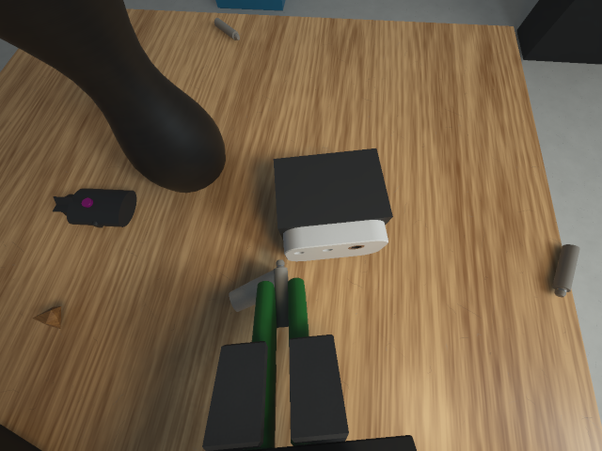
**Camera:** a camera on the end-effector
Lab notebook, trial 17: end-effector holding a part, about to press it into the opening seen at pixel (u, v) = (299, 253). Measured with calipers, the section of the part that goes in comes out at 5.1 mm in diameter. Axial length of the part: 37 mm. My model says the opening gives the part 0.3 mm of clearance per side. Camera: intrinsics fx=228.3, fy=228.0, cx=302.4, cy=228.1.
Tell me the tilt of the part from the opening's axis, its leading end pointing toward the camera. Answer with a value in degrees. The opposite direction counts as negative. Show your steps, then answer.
If it were straight, the part would be seen about 79° from end-on
It's seen about 77° from end-on
Its rear end leans 79 - 77 = 2° toward the camera, so its leading end points away from the camera
Answer: -2

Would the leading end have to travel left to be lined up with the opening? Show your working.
Leading end at (280, 260), opening at (299, 253)
Gap along the axis ≈ 2.1 mm
Pushed straight in, it lands at (279, 256)
Its miss has a component of 19.6 px left
Scale that way ≈ 1.68 px/mm
Offset = 19.6 / 1.68 = 11.7 mm
Answer: no

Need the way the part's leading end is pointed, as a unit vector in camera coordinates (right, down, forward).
[-0.10, -0.93, 0.34]

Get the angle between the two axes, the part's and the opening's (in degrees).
1 deg
